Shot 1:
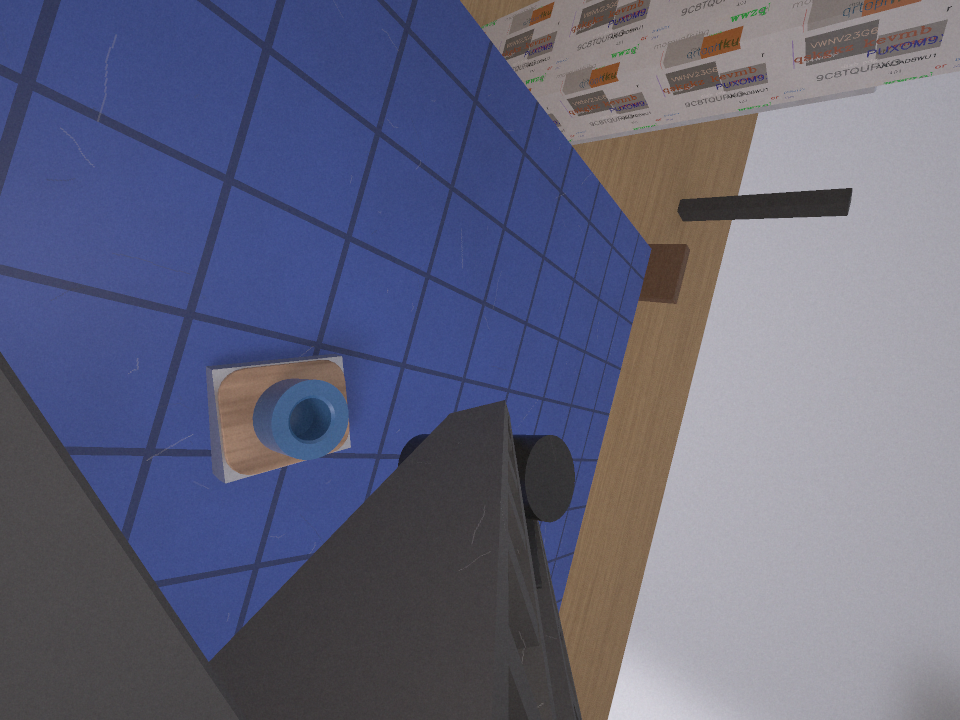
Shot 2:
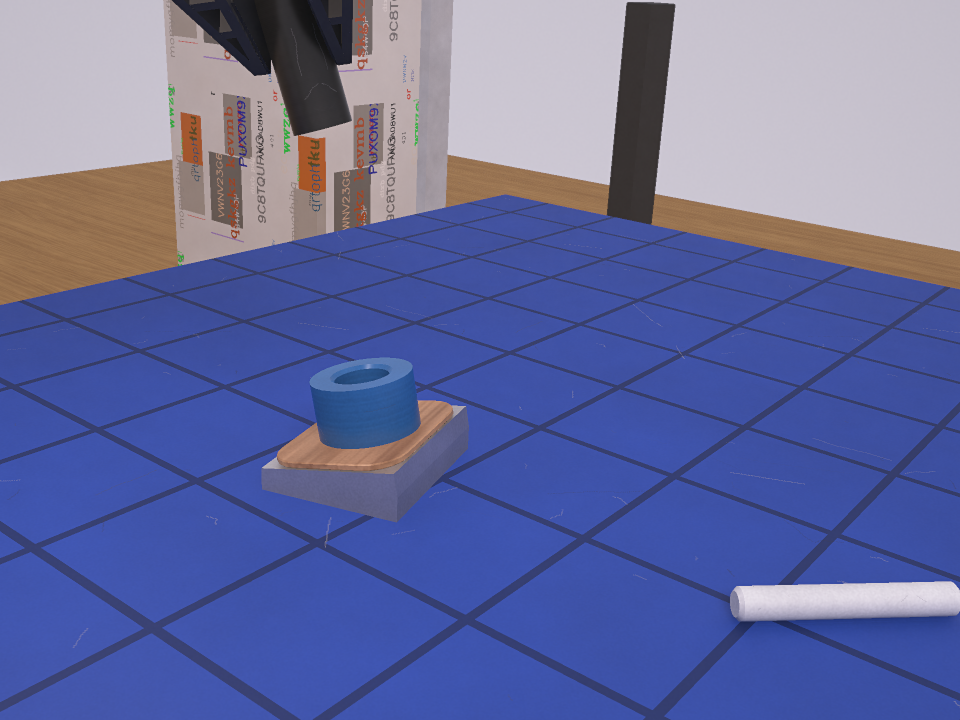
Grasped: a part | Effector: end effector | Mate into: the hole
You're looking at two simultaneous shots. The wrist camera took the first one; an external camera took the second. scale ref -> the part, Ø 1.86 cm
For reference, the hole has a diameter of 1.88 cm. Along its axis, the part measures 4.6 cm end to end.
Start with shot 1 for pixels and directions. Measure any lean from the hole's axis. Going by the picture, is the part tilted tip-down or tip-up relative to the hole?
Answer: tip-down
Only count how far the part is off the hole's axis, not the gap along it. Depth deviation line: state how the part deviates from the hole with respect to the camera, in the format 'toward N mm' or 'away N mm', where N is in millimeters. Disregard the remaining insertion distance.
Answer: toward 4 mm
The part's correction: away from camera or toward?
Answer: Away from the camera.
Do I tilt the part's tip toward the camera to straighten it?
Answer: Yes.
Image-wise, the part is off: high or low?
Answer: Low
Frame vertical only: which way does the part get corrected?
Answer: Toward the top
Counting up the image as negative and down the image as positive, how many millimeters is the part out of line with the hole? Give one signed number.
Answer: +7 mm
